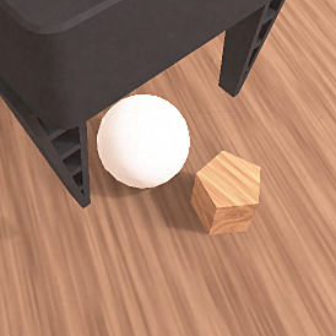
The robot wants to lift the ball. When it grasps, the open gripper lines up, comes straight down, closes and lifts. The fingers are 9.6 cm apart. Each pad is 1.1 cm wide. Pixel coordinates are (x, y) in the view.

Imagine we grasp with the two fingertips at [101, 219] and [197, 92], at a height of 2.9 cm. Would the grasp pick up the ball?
Yes.
